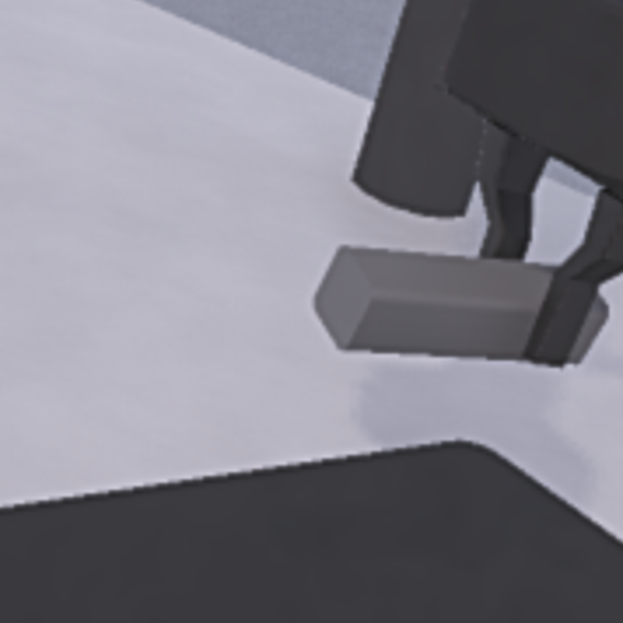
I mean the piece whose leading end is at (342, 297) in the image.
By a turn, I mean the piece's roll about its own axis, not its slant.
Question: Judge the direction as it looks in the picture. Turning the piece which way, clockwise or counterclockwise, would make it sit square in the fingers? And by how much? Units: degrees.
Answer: 16° counterclockwise

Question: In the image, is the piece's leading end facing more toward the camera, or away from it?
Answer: toward

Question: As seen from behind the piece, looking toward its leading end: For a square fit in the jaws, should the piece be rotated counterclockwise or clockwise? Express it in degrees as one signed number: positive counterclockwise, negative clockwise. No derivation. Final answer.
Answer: -16

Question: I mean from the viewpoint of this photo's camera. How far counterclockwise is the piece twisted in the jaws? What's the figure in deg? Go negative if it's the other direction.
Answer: -16
